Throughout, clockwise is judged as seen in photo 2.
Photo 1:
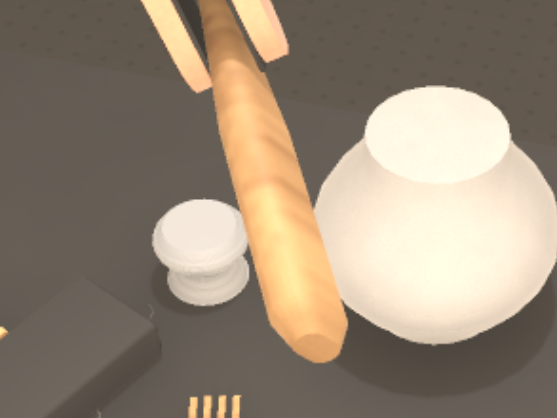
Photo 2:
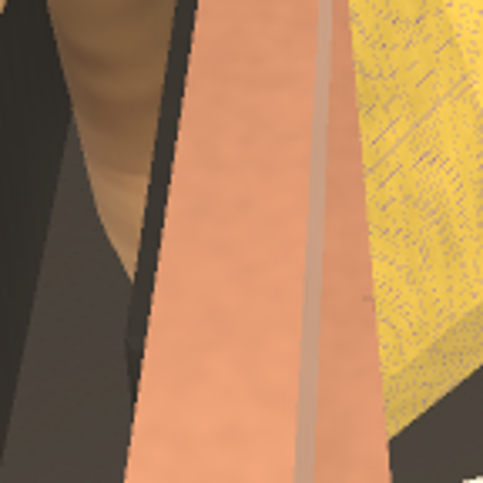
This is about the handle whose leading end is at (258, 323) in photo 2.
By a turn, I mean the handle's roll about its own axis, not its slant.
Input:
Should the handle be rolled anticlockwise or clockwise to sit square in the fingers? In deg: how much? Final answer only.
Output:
17.7 degrees anticlockwise
